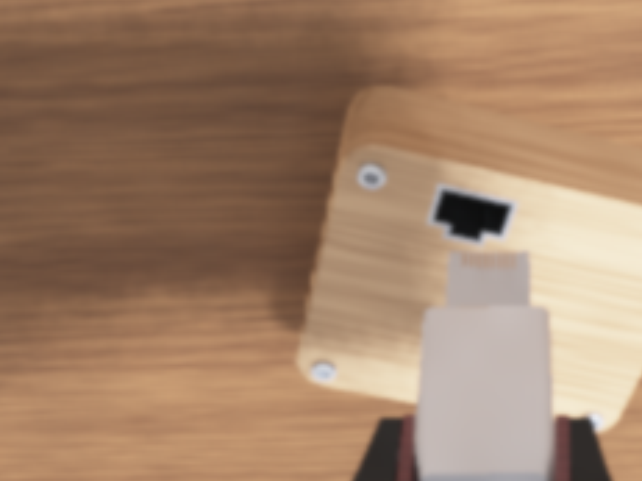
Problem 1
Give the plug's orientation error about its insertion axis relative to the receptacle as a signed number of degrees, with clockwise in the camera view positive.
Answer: -17°
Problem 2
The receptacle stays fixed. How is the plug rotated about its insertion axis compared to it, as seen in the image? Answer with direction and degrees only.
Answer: counterclockwise 17 degrees
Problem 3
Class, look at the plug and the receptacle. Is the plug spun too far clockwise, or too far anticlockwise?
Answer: anticlockwise
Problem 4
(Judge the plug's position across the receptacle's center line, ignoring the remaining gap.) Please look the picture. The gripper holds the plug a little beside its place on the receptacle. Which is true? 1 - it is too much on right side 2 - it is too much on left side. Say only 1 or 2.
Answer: 1
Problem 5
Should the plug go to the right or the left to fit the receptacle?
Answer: It should go to the left.
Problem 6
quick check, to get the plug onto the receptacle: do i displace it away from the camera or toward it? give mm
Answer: away from the camera, 13 mm
